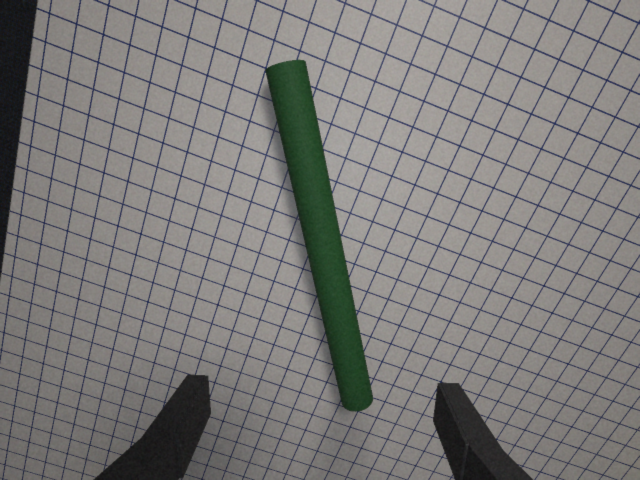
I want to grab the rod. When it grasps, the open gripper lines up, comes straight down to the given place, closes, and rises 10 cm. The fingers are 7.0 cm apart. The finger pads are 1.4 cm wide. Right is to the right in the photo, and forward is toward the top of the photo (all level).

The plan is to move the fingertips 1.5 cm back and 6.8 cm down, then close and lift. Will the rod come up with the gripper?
Yes.

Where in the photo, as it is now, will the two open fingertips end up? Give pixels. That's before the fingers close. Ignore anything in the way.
(255, 326) and (392, 330)
